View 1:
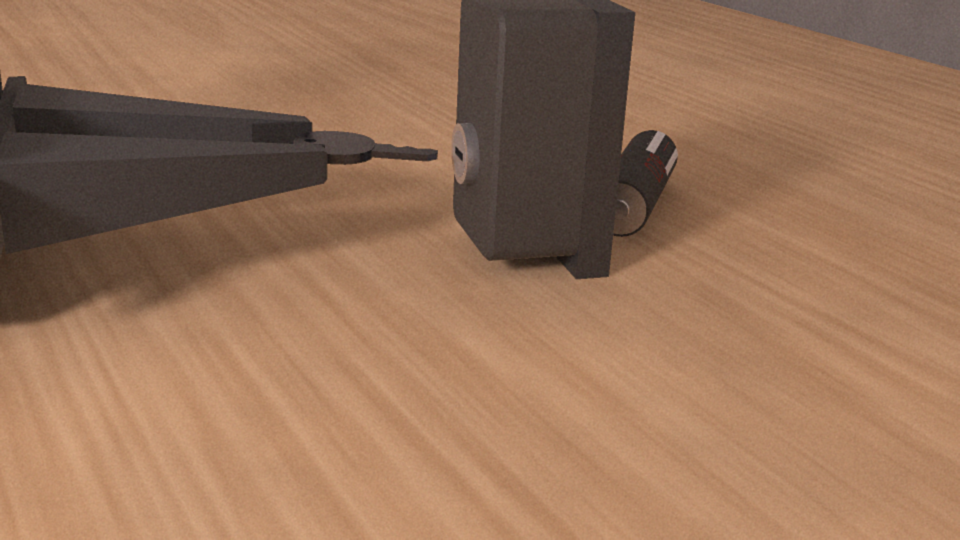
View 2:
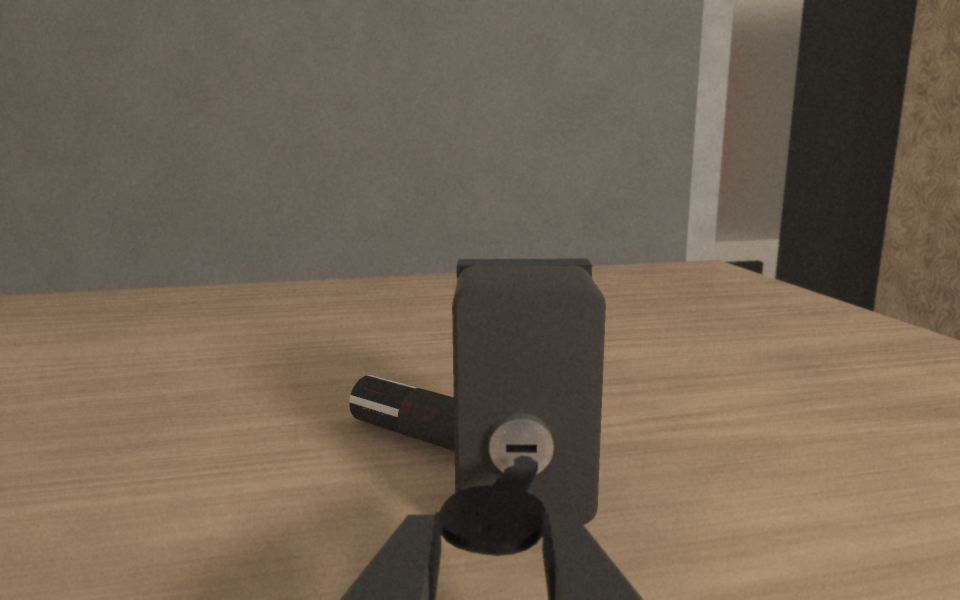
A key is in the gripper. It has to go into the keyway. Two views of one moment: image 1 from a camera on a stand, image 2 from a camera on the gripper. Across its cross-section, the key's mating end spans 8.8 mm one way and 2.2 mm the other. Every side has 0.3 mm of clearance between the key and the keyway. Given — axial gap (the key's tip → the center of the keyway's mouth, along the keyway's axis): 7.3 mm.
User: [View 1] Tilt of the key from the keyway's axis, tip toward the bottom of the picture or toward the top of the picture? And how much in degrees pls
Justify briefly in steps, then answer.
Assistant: Tip at (437, 154)
30 mm back along its center line: (343, 147)
If it were straight, that would be at (344, 158)
The difference has a component of 11.0 px toward the top of the picture
At about 3.2 px/mm, that's 11.0 / 3.2 = 3.4 mm
Its tail end leans asin(3.4 / 30) = 7° that way, so its tip points toward the bottom of the picture
So: 7° down

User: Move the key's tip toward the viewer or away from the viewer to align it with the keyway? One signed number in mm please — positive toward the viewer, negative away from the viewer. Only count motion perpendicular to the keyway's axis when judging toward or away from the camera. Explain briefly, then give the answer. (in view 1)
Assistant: View 1: tip at (437, 154), keyway at (459, 153)
View 2: tip at (525, 459), keyway at (521, 448)
Let g be the gap along the axis, d the offset away from view 1's camera, and s the offset downward in view 1
s ≈ 0.1 mm
In view 1 it looks 6.8 mm out along the axis: 0.96 g + 0.26 d = 6.8
In view 2 it looks 0.9 mm across the axis (right is positive): -0.98 d + 0.21 s = 0.9
Solving: g = 7.3 mm, d = -0.9 mm
So: -0.9

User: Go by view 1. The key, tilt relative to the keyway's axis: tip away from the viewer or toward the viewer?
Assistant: toward
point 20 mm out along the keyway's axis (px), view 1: (398, 156)
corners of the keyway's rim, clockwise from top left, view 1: (455, 145), (463, 154), (462, 162), (455, 153)
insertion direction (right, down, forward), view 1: [0.96, -0.07, 0.28]
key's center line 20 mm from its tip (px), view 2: (506, 492)
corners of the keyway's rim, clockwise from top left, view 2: (505, 444), (537, 444), (536, 452), (505, 452)
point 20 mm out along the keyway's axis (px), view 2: (524, 482)
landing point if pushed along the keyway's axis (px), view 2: (524, 447)
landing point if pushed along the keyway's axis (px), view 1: (459, 153)

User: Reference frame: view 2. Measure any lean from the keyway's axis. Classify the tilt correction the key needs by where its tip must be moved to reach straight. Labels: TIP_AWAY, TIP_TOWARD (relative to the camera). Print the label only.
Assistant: TIP_TOWARD

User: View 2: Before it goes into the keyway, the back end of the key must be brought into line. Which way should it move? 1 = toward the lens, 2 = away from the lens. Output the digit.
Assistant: 2
